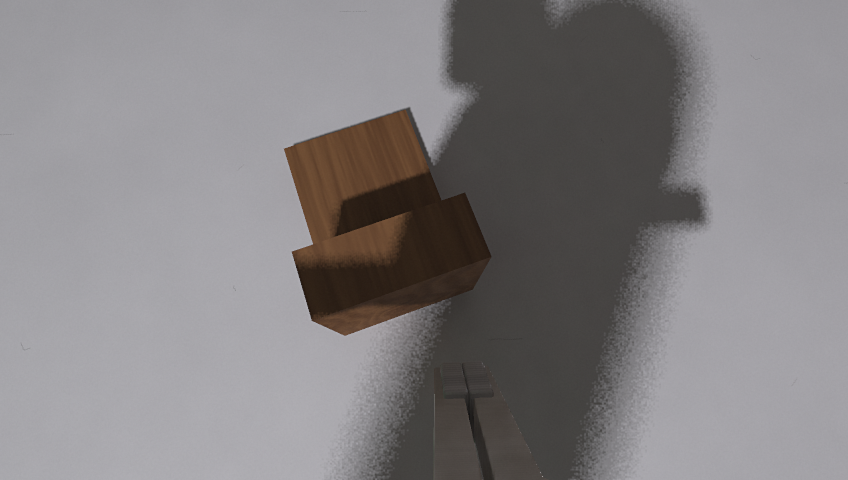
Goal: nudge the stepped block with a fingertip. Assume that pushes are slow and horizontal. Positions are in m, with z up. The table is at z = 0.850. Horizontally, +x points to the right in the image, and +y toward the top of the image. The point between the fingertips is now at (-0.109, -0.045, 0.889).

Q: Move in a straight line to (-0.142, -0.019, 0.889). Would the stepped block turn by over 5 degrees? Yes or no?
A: Yes
